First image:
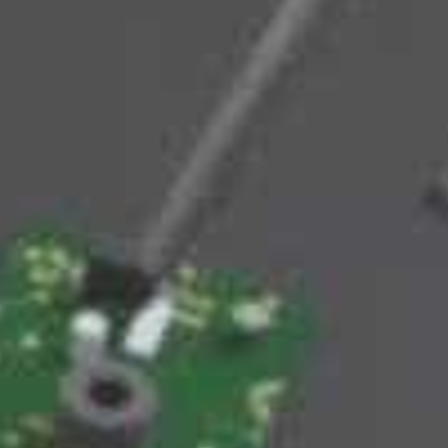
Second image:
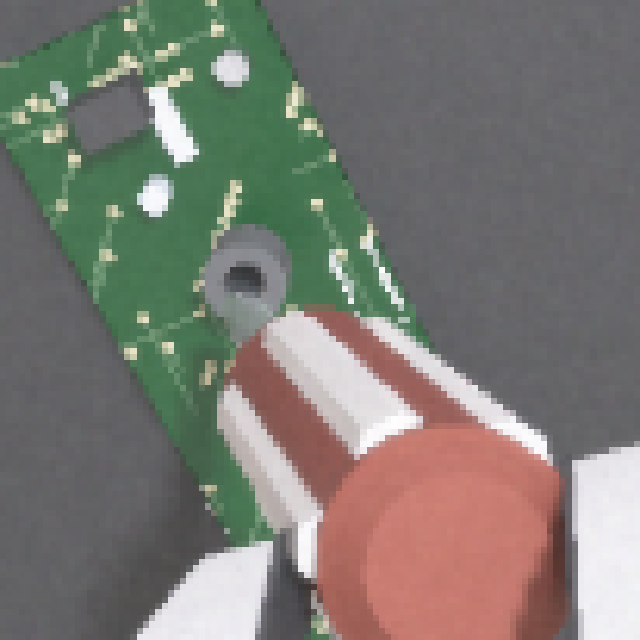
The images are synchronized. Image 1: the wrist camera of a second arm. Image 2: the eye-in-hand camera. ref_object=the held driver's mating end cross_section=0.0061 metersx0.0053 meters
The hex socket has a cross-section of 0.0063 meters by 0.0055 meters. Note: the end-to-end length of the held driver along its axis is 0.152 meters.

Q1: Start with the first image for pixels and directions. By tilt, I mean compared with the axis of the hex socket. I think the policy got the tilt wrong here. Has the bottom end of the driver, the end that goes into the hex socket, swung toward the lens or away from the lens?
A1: toward
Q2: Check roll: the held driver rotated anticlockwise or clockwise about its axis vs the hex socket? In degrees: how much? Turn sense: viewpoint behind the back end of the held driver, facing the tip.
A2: Hard to tell from this view: somewhere between 26 degrees clockwise and 5 degrees anticlockwise. I'd look again from closer, or from another side.
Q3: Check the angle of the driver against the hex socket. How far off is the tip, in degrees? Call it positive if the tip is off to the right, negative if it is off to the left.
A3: -18°
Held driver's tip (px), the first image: (159, 263)
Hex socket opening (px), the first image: (108, 392)
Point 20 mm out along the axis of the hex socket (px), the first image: (132, 257)
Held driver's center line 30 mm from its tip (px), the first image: (292, 44)
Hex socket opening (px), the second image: (244, 284)
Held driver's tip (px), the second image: (241, 313)
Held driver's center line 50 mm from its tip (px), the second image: (287, 366)
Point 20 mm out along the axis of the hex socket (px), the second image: (228, 337)
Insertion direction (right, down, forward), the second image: [0.00, -0.45, 0.89]
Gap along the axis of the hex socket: 18.7 mm
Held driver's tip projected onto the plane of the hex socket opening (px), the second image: (255, 264)
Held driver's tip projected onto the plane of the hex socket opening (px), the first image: (135, 388)
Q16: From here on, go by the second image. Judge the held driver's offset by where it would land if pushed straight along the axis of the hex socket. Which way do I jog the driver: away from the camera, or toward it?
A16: away
